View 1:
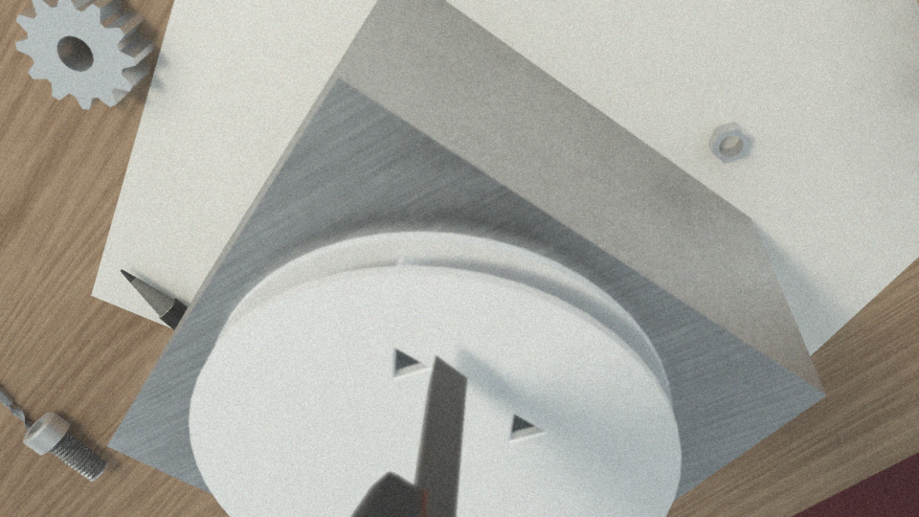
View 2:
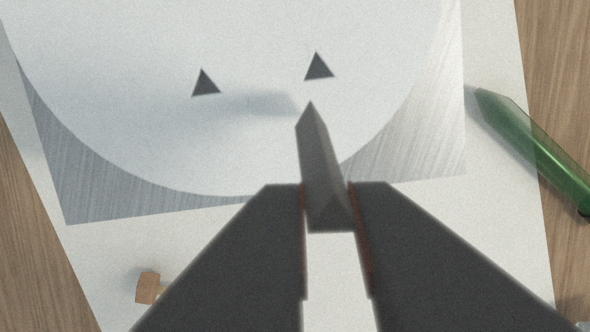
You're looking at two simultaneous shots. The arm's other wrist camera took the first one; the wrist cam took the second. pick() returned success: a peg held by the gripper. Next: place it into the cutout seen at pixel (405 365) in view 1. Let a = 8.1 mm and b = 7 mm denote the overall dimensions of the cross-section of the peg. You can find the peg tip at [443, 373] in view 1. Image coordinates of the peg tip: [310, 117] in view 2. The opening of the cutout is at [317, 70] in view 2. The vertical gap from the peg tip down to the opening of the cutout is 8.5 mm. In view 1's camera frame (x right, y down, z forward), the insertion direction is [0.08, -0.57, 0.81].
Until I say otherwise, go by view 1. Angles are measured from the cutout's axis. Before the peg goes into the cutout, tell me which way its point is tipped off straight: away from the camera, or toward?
Away
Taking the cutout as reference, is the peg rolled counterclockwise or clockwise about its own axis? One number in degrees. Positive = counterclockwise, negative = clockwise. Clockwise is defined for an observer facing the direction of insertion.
-7
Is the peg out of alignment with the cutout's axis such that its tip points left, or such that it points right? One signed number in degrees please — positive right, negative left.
0
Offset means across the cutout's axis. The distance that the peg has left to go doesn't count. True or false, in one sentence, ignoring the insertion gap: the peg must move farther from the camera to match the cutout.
True, it must move farther from the camera.
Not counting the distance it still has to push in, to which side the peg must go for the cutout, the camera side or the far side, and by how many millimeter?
To the far side, 8 mm.
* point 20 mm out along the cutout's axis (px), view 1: [391, 439]
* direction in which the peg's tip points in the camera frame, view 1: [0.06, -0.50, 0.86]
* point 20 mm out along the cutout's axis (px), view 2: [321, 80]
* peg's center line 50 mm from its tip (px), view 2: [331, 207]
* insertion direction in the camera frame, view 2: [0.01, -0.30, 0.95]
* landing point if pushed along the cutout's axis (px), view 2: [309, 110]
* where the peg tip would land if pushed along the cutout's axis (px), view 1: [447, 344]
